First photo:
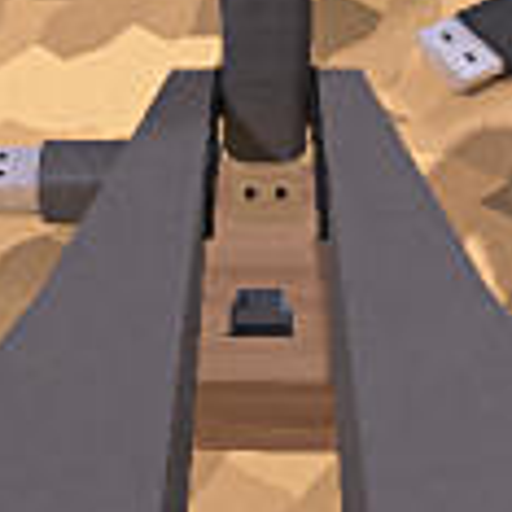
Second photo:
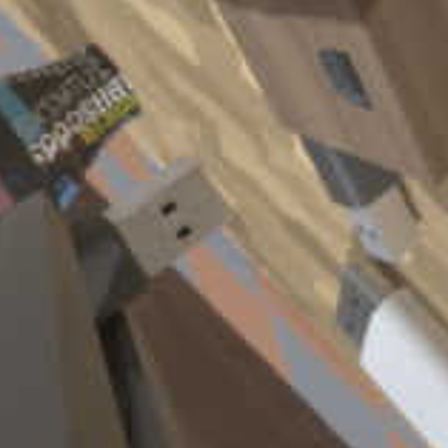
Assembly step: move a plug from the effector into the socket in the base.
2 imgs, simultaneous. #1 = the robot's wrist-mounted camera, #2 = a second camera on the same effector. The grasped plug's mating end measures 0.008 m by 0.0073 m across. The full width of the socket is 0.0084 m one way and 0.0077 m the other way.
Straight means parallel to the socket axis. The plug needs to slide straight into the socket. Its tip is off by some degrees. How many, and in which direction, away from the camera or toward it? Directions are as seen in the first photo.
5 degrees, toward the camera.
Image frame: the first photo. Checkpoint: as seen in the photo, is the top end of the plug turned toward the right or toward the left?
left
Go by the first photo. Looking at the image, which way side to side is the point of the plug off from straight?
Right
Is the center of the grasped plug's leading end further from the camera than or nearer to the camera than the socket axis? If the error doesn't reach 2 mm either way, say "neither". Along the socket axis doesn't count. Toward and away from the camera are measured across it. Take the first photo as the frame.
neither
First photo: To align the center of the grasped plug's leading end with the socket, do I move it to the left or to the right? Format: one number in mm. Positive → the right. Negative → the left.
0.1
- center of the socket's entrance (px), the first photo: (260, 312)
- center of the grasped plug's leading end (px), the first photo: (265, 205)
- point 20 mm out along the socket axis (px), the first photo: (266, 214)
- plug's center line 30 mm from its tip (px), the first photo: (266, 12)
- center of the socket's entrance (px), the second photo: (343, 77)
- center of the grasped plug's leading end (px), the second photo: (205, 181)
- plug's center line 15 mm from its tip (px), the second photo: (99, 258)
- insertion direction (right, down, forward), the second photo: [0.81, -0.58, 0.08]
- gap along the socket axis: 21.6 mm
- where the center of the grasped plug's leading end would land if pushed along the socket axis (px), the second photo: (343, 78)
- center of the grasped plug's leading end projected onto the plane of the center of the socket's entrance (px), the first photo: (260, 312)
